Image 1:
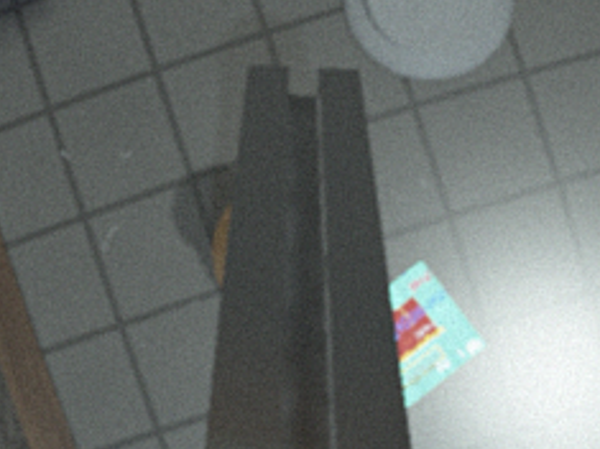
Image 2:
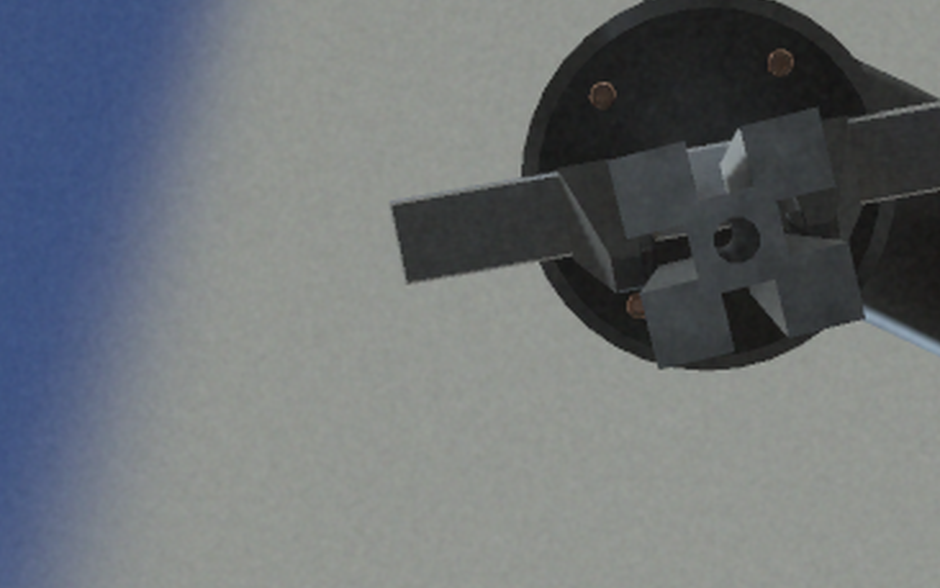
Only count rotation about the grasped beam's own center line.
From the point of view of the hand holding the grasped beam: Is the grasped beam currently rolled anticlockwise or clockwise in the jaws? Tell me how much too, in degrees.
Clockwise, 4.0 degrees
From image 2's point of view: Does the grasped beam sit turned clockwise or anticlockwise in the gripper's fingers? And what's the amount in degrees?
Anticlockwise, 4.0 degrees
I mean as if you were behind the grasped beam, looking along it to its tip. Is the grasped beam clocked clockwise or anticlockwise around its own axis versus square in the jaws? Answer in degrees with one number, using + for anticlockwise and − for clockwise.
-4.0
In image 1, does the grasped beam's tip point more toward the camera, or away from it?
Away
